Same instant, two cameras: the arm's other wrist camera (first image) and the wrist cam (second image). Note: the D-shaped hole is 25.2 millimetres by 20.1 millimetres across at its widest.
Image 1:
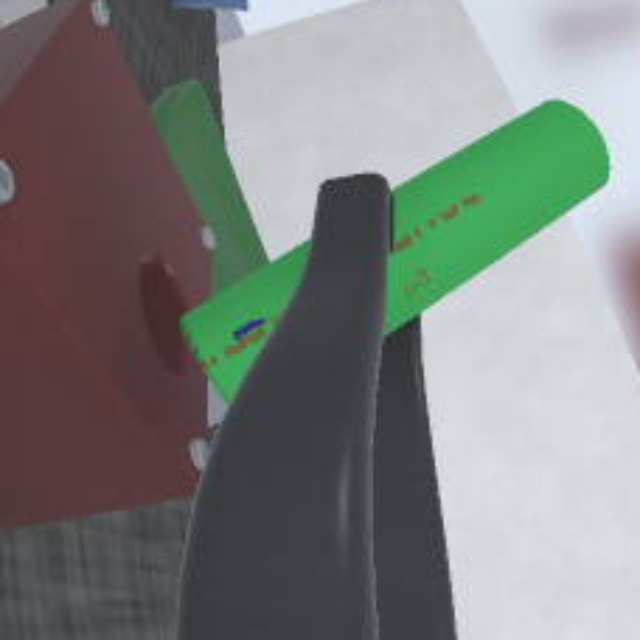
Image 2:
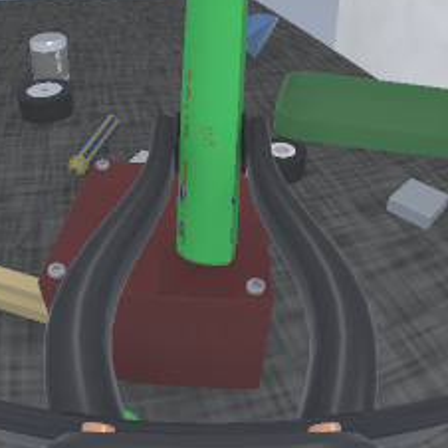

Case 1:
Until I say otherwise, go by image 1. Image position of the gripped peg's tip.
(210, 375)

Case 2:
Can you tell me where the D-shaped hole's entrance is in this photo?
(170, 315)

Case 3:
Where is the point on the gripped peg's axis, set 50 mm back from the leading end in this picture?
(428, 237)

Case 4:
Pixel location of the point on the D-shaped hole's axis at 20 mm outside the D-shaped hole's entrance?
(258, 289)

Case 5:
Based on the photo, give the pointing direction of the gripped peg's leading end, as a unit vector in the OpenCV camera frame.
[-0.80, 0.51, -0.33]

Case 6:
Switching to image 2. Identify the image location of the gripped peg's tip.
(213, 253)

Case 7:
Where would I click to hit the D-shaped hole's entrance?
(214, 236)

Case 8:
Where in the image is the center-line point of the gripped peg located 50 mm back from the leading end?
(219, 100)

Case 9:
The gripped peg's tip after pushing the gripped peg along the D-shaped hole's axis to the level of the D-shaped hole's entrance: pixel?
(212, 273)

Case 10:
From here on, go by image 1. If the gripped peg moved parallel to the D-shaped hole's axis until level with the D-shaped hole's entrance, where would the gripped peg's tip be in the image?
(164, 388)

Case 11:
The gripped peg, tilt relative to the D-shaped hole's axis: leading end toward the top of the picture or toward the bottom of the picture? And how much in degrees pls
Down, 16 degrees

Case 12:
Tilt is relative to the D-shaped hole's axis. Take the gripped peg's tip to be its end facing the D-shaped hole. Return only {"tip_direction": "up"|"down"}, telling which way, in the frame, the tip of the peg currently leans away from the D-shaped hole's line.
{"tip_direction": "down"}

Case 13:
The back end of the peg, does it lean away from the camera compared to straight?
Yes

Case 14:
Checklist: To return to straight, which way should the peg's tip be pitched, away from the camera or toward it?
The tip should be pitched 18° away from the camera.

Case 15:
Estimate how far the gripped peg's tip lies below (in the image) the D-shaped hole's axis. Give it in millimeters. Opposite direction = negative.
13.3

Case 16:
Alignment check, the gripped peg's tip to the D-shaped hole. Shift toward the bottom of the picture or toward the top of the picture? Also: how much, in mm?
Up, 13.3 mm

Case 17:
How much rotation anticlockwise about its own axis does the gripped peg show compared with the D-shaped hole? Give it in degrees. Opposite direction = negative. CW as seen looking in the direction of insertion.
-7

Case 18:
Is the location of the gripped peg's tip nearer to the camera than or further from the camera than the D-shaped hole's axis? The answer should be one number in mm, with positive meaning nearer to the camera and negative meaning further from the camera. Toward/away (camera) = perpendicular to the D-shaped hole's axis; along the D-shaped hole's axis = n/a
13.7
